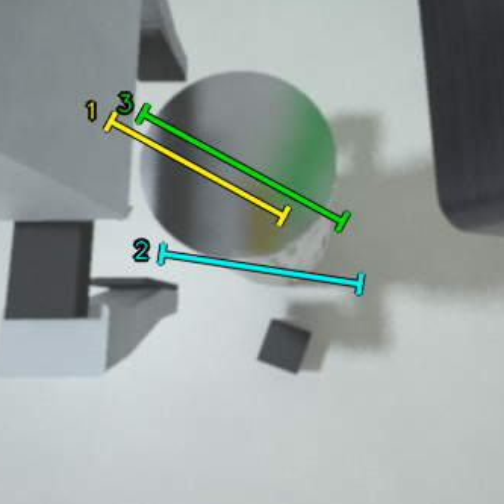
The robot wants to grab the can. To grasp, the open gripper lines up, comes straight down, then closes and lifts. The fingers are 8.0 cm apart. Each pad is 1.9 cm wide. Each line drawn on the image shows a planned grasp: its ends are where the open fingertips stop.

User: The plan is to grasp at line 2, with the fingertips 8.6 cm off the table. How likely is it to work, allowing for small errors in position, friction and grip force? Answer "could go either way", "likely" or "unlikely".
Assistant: unlikely
